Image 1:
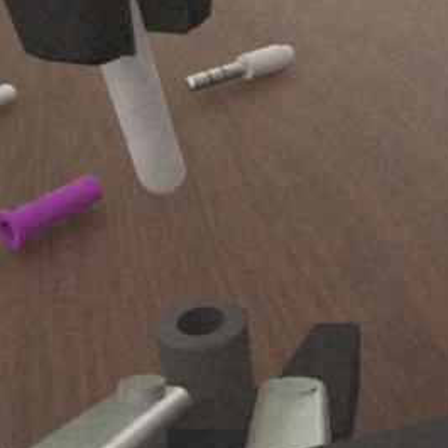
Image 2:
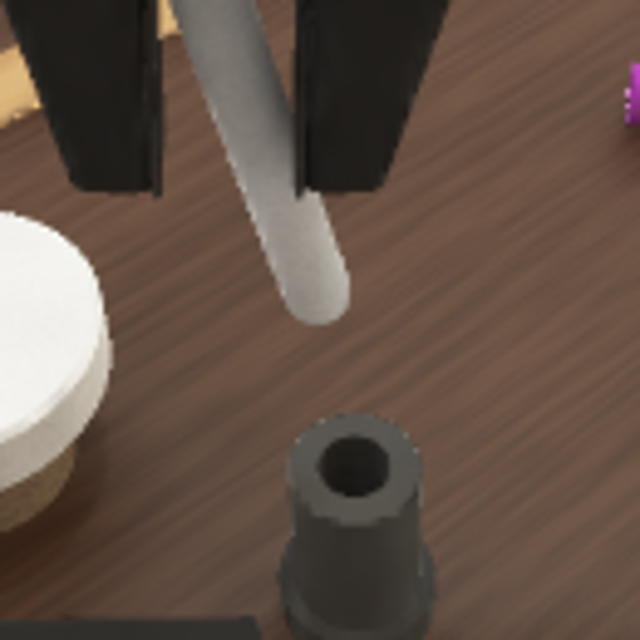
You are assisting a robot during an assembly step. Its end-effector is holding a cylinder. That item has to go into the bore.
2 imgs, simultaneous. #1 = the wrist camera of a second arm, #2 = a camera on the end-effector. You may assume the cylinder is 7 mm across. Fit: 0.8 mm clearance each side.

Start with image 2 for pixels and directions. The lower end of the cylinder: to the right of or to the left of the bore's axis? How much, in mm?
Left, 3 mm
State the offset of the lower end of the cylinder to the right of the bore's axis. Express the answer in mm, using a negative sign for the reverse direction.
-3
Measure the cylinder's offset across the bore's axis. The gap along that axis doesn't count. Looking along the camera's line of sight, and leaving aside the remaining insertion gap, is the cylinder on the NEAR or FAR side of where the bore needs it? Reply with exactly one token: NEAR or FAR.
FAR
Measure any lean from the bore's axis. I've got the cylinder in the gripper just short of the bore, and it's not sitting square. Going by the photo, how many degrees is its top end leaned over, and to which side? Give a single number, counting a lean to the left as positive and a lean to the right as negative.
12°
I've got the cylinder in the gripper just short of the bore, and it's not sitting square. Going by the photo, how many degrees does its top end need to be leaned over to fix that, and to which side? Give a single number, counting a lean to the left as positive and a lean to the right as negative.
-12°
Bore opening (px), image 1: (201, 320)
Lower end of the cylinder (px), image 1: (167, 188)
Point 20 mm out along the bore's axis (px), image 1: (186, 220)
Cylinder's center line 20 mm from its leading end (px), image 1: (130, 73)
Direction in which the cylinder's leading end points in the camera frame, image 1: [0.09, 0.75, 0.66]
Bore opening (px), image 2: (354, 466)
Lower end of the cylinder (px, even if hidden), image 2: (324, 312)
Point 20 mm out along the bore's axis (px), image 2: (352, 358)
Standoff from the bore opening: 27 mm
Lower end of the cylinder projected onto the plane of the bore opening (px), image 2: (330, 461)
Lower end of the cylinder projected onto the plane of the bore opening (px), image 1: (189, 329)
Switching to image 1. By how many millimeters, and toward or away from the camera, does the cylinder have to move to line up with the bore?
2 mm away from the camera.
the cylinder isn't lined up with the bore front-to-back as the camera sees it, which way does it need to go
back, away from the camera
